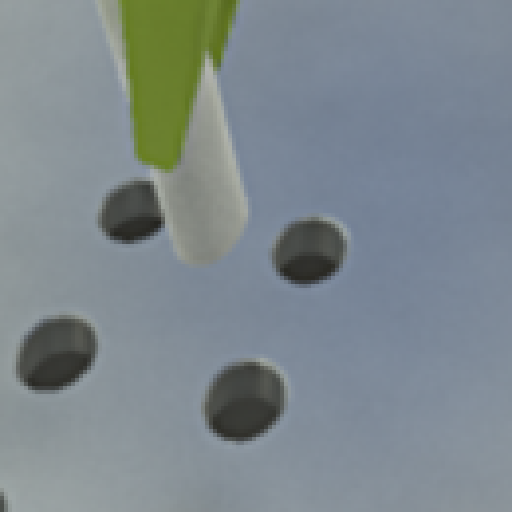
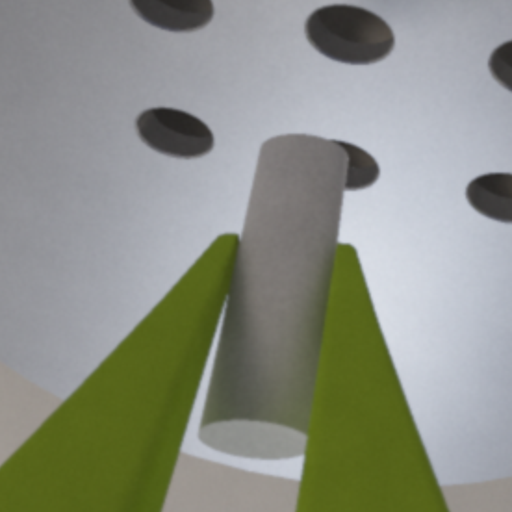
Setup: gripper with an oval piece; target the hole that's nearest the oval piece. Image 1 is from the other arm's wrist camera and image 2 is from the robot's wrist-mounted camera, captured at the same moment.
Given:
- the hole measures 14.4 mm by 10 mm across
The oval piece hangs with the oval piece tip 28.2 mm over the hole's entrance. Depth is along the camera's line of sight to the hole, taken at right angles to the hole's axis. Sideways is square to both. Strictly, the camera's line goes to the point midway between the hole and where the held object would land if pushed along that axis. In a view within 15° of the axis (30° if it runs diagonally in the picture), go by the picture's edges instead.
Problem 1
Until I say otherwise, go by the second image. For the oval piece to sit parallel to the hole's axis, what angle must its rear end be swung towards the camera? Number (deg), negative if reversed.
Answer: 7
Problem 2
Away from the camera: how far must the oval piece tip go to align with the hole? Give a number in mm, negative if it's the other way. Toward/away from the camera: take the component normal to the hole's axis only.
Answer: -4.7
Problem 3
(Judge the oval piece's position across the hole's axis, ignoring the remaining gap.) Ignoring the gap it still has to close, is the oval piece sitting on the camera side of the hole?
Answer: No
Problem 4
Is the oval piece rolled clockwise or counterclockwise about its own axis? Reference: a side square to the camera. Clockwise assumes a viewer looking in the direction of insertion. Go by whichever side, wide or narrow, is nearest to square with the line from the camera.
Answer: counterclockwise
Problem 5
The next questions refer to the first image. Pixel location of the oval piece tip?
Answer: (210, 225)
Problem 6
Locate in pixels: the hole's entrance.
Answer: (245, 399)
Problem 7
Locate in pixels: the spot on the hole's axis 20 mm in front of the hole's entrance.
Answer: (251, 285)
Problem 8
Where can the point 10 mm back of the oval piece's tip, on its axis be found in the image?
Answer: (193, 164)
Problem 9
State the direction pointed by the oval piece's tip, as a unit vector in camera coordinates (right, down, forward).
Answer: [0.20, 0.60, 0.78]
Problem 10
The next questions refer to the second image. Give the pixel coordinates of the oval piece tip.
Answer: (304, 154)
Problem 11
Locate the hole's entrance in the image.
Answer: (349, 34)
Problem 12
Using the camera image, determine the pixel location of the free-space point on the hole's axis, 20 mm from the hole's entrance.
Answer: (318, 95)
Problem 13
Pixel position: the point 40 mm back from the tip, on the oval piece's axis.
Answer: (261, 403)
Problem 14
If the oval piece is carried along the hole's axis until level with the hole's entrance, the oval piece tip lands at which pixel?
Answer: (348, 62)
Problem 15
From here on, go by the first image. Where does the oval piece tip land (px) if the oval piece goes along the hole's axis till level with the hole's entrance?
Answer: (207, 391)
